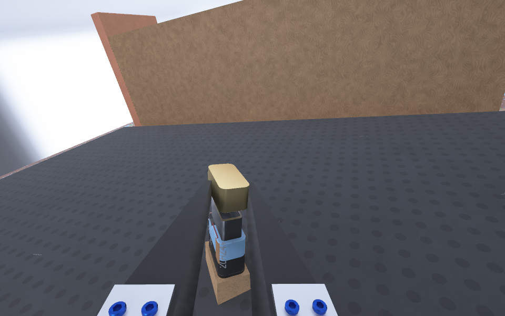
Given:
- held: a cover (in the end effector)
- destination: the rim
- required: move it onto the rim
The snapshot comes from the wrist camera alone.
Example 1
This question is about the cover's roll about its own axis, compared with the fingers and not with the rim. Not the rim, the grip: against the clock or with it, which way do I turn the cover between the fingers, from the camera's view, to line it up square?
with

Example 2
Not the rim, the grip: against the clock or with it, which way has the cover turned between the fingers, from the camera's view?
against

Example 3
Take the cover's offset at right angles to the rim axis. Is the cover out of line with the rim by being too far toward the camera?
Yes

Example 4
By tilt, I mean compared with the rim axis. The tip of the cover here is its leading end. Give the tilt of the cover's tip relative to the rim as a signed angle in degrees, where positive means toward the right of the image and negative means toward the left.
-2°

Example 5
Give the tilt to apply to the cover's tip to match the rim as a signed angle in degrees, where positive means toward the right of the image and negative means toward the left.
+2°

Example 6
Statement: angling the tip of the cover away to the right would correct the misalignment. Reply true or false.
true
